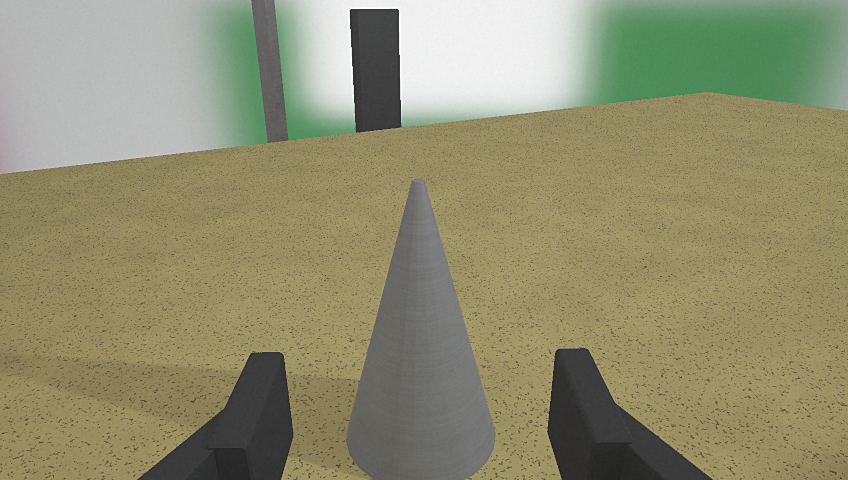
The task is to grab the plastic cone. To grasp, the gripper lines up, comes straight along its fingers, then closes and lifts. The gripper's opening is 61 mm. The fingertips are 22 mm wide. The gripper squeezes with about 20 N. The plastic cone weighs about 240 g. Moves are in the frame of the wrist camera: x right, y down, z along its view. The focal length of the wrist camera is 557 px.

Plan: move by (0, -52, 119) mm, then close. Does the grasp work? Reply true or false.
false

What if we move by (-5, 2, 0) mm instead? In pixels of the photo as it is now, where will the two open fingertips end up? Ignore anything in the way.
(268, 405) and (530, 401)

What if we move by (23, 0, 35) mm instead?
(396, 362) and (602, 359)
